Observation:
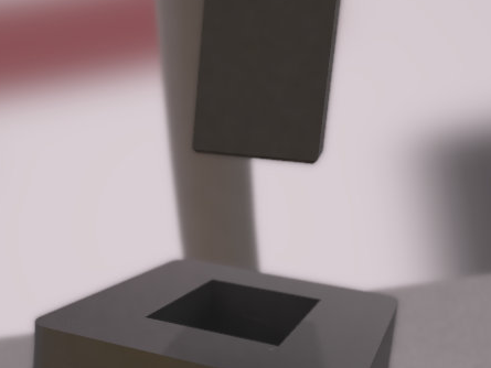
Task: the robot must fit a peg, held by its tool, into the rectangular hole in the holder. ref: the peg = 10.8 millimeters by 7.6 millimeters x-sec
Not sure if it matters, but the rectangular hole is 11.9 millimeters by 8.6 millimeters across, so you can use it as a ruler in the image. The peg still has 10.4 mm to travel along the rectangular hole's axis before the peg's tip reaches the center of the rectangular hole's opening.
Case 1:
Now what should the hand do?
Roll the peg 10 degrees clockwise, as seen from its rear end. Move the peg 0.0016 m to the near side. Then guide it straight in.

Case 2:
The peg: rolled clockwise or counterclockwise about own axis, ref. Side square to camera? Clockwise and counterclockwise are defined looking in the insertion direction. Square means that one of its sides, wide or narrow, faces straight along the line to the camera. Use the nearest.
Clockwise
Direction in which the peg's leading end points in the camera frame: [-0.08, 0.98, 0.18]
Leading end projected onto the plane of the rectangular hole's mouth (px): (248, 301)
